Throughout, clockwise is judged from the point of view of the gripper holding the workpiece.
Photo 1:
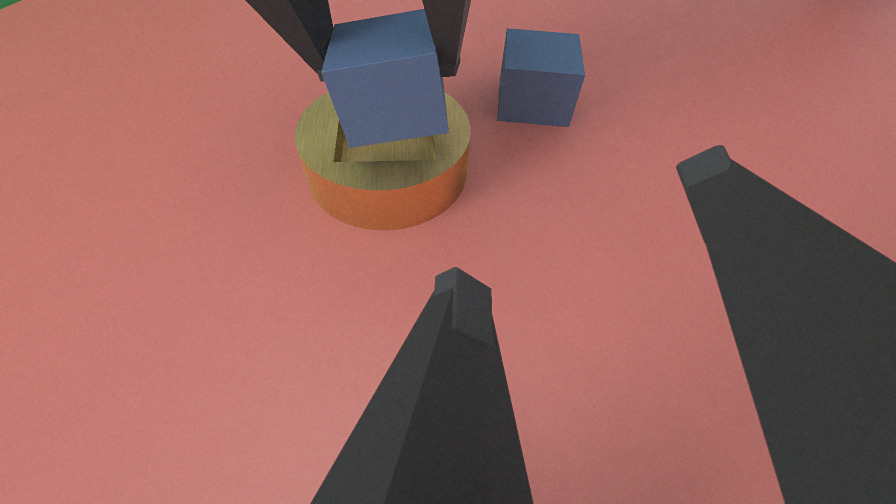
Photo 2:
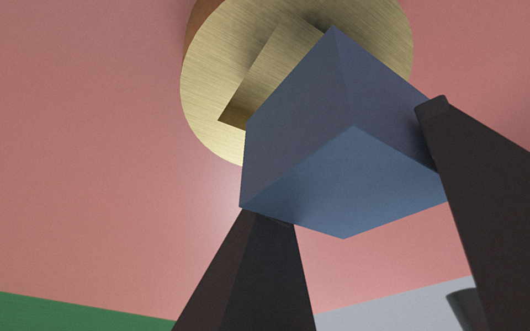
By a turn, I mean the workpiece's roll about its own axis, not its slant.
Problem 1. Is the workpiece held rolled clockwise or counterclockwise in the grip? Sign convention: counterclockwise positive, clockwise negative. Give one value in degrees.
14

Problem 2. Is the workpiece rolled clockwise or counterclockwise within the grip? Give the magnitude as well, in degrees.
Counterclockwise, 14 degrees

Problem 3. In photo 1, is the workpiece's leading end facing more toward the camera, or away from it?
Away

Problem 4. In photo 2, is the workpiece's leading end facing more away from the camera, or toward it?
Away
